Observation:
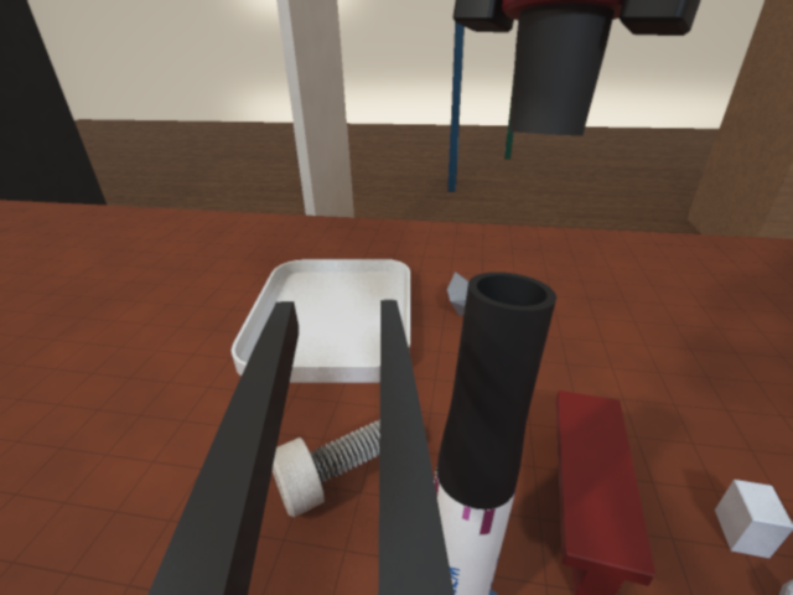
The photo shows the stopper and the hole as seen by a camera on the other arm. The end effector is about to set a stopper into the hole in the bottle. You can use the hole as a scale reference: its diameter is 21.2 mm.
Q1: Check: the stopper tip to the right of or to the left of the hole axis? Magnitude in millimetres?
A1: 1.0 mm right

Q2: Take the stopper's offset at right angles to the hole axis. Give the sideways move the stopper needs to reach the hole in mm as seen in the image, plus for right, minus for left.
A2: -1.0 mm

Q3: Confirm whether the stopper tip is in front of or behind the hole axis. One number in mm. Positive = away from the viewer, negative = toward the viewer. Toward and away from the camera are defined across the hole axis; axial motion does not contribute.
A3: -0.7

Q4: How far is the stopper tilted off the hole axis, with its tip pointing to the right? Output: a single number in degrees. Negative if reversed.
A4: 2

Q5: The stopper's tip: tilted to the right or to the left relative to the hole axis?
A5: Right

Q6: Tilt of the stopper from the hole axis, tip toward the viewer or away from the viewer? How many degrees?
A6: 4° toward
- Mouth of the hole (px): (511,289)
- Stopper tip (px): (545,133)
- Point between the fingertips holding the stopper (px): (558,28)
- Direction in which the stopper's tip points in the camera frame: [-0.04, 0.92, 0.39]
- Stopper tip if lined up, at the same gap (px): (541,132)
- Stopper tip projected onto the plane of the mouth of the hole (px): (514,291)
